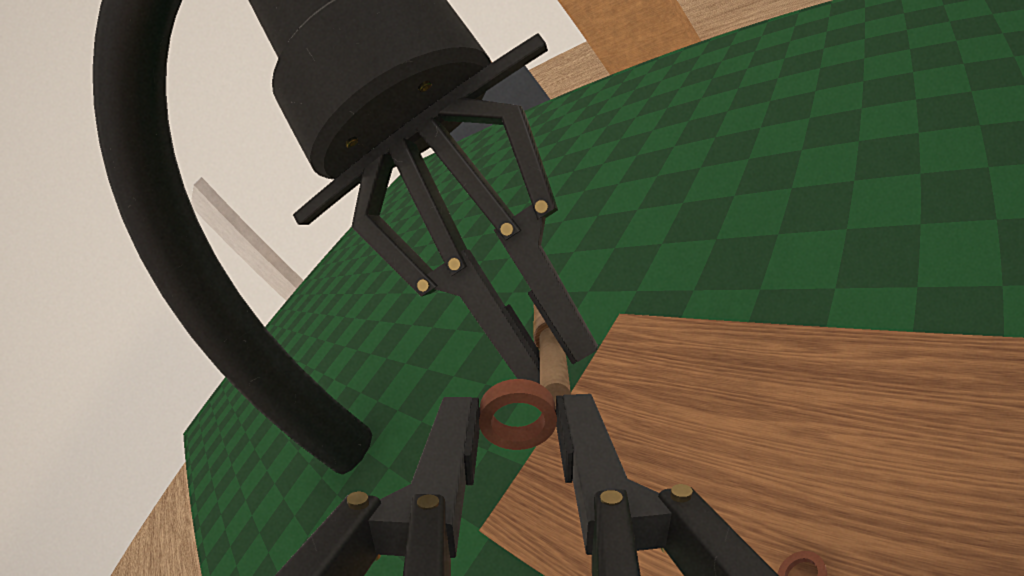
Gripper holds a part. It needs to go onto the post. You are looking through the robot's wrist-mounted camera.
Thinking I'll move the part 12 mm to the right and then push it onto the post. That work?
Not yet. Swing the part's back end 3 deg to the left and 11 deg nearer to the camera, pivoting on its leading end. Then make that move, and push it straight on.
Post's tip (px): (555, 396)
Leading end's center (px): (517, 408)
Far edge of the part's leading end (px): (517, 434)
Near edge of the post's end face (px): (555, 383)
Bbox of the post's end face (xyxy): [540, 383, 571, 409]
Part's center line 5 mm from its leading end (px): (517, 418)
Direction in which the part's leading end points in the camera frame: [-0.02, -0.46, 0.89]
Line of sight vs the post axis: 29 deg
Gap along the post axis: 7 mm
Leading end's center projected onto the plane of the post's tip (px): (518, 396)
